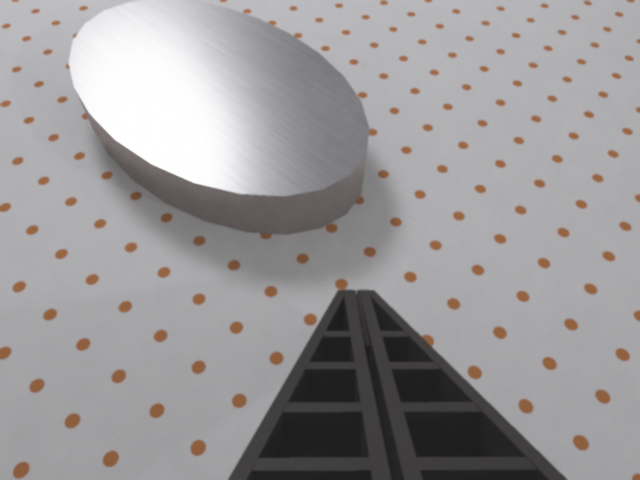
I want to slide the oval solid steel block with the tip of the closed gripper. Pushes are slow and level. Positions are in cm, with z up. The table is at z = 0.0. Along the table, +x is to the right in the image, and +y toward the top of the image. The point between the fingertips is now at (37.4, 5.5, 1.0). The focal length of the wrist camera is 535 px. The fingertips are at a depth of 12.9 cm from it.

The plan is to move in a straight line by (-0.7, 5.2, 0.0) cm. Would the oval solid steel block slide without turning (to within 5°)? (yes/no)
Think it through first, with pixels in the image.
The push goes from (355, 321) to (326, 164).
In the image, it goes mostly up.
The center of mass is at (215, 103). Projected to the push's height, it's at (214, 99).
The push's line passes right of the center of mass.
Pushing up, right of the center of mass, turns it counterclockwise.
Answer: no

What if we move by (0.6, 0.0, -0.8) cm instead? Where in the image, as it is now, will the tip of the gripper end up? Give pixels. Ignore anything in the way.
(376, 335)

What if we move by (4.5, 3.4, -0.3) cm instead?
(509, 218)

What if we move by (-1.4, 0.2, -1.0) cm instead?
(297, 331)
